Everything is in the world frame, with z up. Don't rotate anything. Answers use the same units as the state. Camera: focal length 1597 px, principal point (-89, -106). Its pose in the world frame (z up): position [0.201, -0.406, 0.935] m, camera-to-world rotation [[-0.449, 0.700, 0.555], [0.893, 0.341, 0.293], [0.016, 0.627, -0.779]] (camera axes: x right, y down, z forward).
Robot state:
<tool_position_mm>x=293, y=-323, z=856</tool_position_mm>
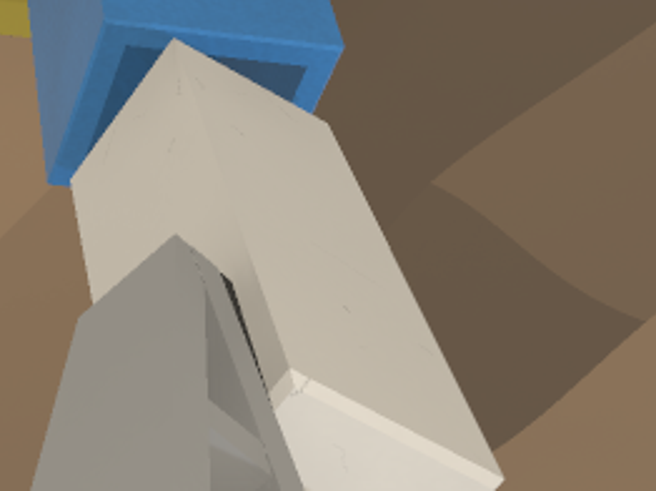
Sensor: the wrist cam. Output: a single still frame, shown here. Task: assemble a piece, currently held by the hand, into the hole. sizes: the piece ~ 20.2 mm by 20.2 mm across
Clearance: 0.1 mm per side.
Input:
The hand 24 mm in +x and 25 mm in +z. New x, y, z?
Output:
x=317, y=-323, z=881
